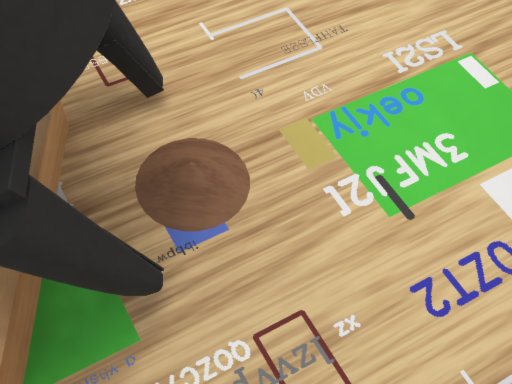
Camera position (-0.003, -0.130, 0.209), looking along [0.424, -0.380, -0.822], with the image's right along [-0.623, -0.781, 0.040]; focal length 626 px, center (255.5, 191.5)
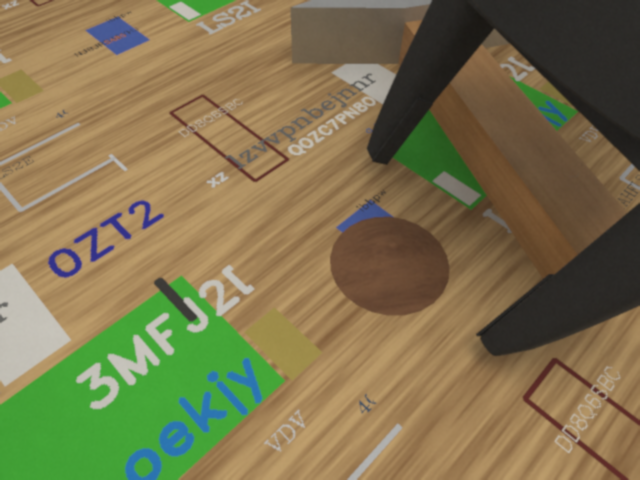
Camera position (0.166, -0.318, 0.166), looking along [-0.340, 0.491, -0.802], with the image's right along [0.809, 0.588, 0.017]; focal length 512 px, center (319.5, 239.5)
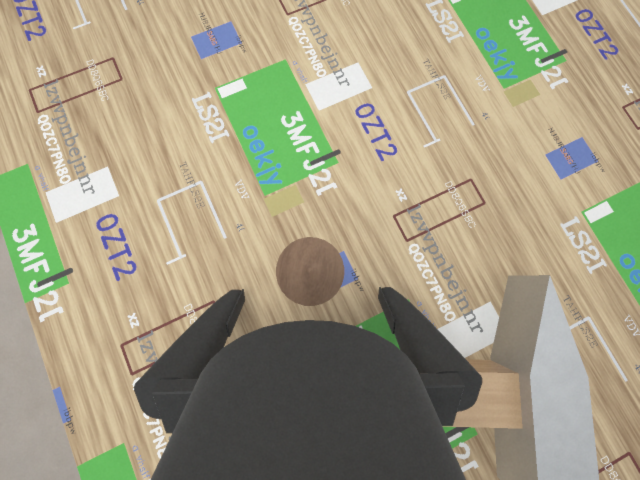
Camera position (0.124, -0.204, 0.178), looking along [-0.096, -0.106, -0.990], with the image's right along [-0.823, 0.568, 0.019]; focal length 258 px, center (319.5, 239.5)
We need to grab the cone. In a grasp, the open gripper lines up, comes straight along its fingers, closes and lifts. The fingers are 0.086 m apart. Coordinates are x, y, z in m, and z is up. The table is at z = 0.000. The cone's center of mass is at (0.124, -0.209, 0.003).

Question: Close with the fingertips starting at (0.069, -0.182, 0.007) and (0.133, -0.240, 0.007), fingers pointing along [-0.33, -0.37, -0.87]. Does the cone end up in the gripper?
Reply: No.
